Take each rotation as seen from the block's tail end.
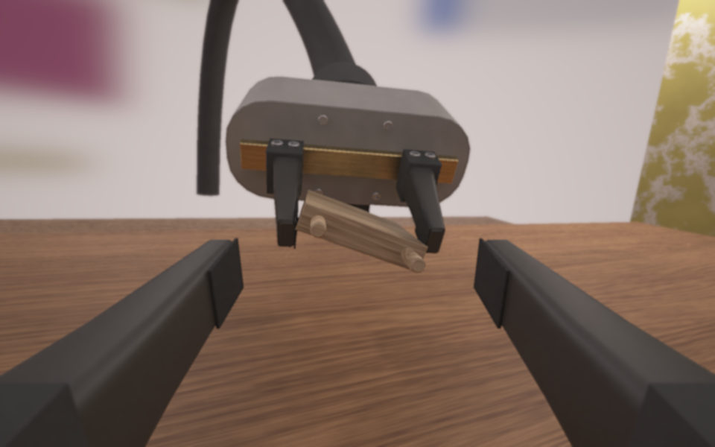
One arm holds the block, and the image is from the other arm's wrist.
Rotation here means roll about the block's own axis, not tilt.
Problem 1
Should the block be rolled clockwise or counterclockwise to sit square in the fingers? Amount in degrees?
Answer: Clockwise, 17.0 degrees
